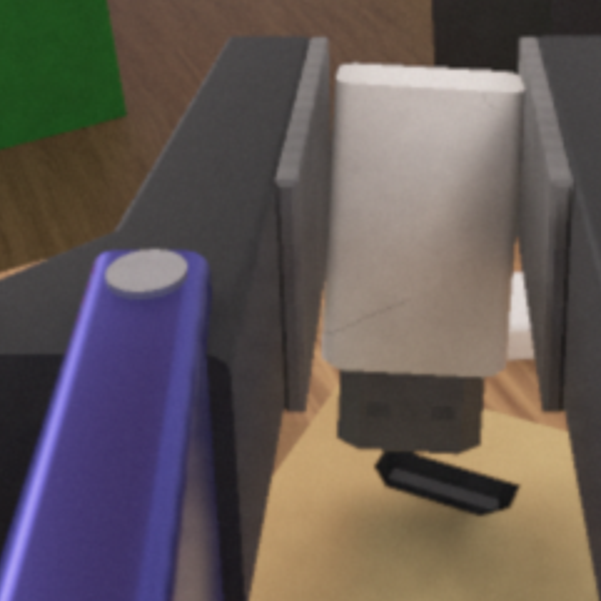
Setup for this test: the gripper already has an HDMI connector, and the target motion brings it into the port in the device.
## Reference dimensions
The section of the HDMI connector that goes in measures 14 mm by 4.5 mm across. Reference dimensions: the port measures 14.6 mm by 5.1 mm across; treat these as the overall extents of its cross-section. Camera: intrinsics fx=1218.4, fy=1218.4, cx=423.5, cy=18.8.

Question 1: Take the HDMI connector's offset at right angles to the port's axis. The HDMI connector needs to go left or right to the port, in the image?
Right

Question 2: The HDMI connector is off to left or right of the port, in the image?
Left

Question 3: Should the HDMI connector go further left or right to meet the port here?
right

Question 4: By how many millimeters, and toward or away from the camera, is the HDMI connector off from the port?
0.8 mm away from the camera.

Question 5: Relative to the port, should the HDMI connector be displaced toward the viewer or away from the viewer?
Toward the viewer

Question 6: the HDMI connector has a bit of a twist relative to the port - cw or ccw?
ccw

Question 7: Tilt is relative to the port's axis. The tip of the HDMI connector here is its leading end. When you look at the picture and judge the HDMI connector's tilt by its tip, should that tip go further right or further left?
The tip should go further right.

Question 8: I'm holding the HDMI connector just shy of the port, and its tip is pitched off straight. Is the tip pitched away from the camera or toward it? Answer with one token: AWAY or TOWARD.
TOWARD

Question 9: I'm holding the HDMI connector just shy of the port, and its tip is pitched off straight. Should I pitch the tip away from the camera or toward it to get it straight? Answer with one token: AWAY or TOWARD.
AWAY
